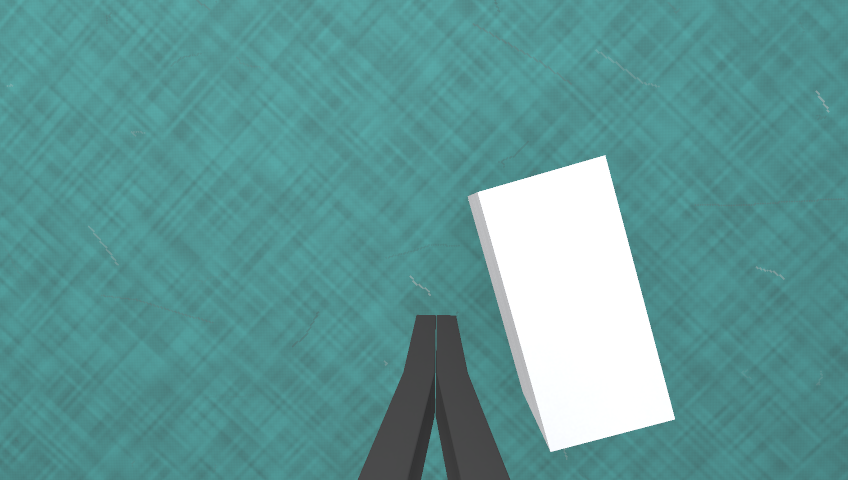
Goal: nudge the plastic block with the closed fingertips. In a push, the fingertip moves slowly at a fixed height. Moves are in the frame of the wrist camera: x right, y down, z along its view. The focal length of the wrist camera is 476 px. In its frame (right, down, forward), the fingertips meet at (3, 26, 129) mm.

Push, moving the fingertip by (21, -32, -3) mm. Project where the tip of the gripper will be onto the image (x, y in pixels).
(515, 217)

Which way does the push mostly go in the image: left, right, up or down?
up

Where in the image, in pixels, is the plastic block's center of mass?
(557, 292)

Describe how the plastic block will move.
It slides, and turns clockwise by about 20° (seen from above).
